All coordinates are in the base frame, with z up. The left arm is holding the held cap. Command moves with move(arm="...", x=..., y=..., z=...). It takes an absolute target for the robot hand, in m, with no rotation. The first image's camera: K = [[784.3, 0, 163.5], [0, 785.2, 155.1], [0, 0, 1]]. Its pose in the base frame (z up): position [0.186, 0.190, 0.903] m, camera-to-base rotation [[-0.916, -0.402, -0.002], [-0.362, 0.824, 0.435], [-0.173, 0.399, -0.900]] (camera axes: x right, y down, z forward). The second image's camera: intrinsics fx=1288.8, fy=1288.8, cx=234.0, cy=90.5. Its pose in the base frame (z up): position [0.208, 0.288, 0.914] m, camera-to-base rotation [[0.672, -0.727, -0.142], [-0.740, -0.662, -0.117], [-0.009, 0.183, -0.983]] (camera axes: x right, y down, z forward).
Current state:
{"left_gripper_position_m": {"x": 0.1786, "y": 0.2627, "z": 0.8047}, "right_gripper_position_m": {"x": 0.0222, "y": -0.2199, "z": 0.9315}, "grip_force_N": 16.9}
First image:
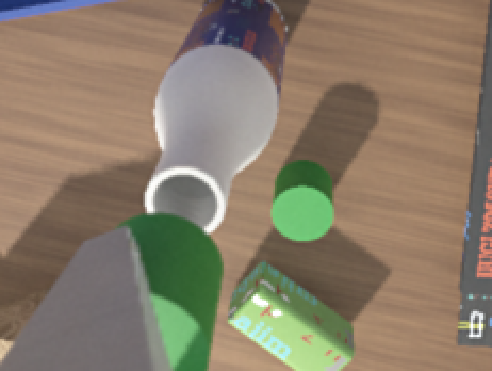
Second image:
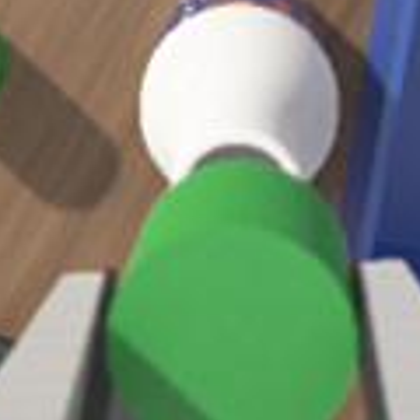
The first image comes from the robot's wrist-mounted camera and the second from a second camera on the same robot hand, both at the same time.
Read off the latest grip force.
16.9 N

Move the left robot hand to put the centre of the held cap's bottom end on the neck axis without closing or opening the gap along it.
move(arm="left", x=0.1782, y=0.2632, z=0.8047)
